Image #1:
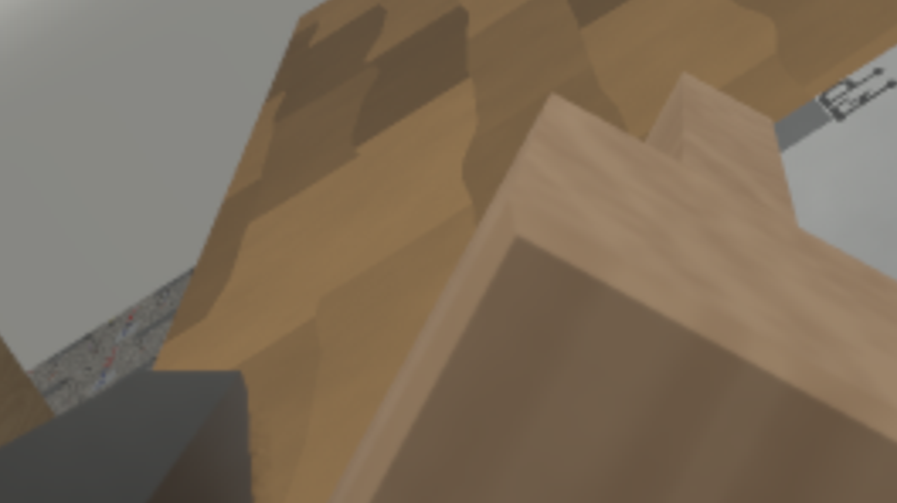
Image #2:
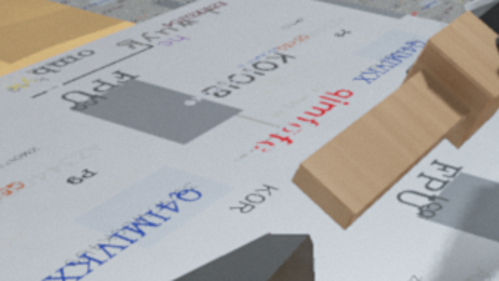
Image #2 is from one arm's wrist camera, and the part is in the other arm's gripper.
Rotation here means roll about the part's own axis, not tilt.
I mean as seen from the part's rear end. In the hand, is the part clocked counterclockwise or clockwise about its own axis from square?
Clockwise
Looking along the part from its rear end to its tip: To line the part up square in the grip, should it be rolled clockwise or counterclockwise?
Counterclockwise
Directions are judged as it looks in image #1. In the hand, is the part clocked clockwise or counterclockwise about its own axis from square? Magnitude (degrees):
Clockwise, 29°
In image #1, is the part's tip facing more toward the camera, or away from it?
Away
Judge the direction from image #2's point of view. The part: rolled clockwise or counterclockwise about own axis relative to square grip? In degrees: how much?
Counterclockwise, 29°
